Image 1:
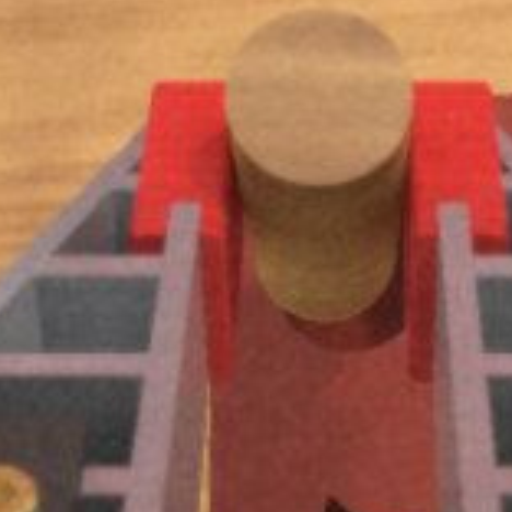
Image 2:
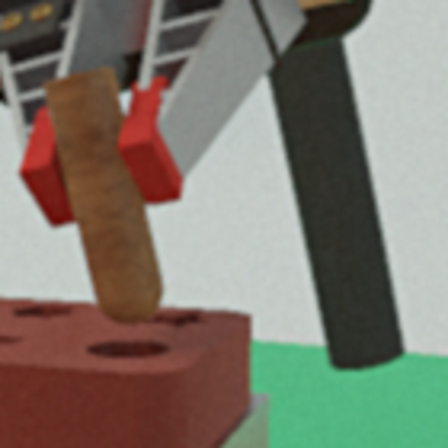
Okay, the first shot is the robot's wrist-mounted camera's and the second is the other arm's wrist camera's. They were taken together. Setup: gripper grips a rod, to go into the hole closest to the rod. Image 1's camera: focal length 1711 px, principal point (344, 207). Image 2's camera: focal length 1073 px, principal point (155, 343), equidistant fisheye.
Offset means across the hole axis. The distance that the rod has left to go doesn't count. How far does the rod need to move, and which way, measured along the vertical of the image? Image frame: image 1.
1 mm toward the top
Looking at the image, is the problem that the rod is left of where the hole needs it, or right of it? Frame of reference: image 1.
It's left of it.
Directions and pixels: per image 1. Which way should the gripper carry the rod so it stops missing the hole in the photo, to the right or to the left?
It should carry it to the right.
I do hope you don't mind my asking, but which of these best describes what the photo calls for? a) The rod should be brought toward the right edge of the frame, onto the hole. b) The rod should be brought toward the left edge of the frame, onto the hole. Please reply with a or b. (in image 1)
a
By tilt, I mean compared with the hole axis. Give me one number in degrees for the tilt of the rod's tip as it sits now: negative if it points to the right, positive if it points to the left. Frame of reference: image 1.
+13°
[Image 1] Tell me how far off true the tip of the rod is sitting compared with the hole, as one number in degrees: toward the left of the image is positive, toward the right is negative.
13°
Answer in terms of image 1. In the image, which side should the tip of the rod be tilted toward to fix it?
Right
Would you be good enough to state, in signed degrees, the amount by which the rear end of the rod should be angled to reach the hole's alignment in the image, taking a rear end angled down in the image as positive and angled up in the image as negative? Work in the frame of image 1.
+2°
